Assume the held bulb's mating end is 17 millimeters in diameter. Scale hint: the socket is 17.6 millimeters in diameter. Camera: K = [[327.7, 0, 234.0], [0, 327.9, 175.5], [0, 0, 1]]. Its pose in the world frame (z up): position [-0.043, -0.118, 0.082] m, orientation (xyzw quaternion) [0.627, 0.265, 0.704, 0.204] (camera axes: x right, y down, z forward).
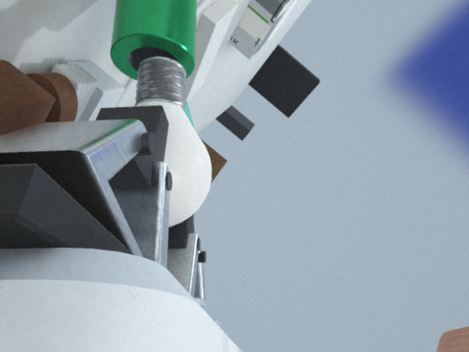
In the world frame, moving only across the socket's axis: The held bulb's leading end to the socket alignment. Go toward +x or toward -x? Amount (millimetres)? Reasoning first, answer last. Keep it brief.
Move to the right ≈ -3.3 mm, along [0.12, 0.58, 0.81]
Move further from the camera ≈ 1.8 mm, along [0.96, -0.27, 0.05]
x: -3.3 × 0.12 + 1.8 × 0.96 = 1.3 mm
Final answer: +x, 1.3 mm
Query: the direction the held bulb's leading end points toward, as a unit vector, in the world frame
[0.24, 0.77, -0.59]
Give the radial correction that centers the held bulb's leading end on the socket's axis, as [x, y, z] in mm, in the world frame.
[1.4, -2.4, -2.6]
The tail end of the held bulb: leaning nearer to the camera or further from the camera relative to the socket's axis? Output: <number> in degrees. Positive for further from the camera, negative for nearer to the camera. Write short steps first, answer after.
If it were straight, the held bulb would be seen about 56° from end-on
It's seen about 56° from end-on
Its tail end leans 56 - 56 = 0°
Final answer: 0
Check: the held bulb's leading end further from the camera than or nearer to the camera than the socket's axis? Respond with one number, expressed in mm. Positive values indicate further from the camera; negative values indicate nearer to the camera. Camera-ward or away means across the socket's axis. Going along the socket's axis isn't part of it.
-1.8
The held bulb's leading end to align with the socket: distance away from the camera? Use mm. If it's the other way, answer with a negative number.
+1.8
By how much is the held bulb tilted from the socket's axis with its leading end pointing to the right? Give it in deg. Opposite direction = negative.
0
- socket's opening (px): [153, 62]
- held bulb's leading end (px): [162, 70]
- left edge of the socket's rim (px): [128, 59]
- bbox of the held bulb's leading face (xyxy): [140, 56, 184, 82]
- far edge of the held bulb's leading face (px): [161, 82]
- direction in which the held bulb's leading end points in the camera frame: [-0.01, -0.96, 0.29]
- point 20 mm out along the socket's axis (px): [150, 112]
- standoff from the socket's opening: 3.8 mm
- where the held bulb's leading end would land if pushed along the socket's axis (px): [163, 61]
